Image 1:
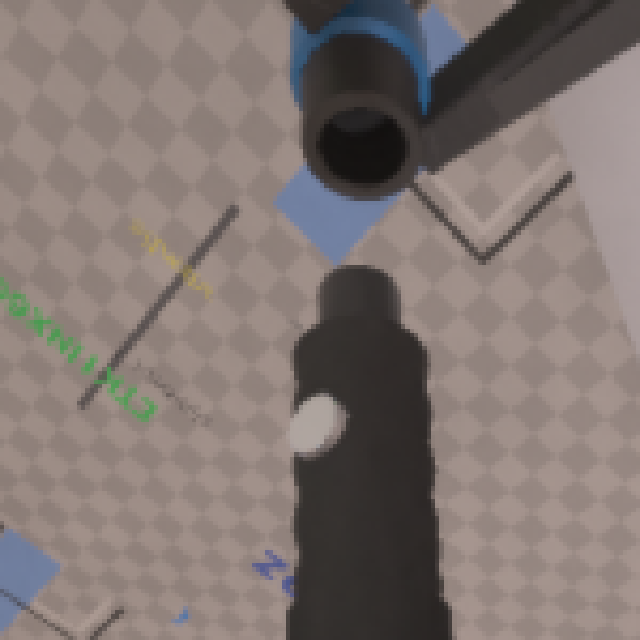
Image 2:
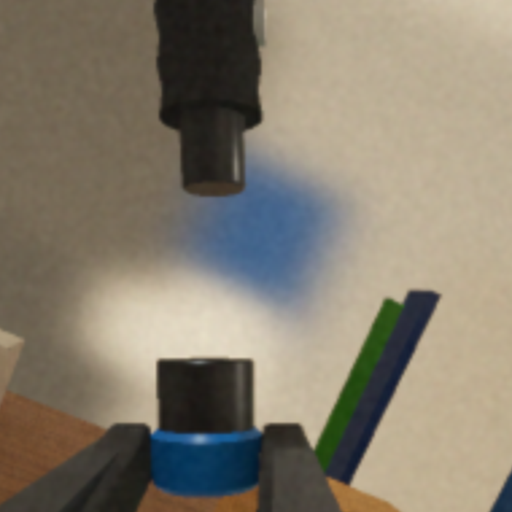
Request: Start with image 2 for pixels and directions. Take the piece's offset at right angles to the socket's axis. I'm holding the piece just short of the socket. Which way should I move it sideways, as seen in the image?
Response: Left.
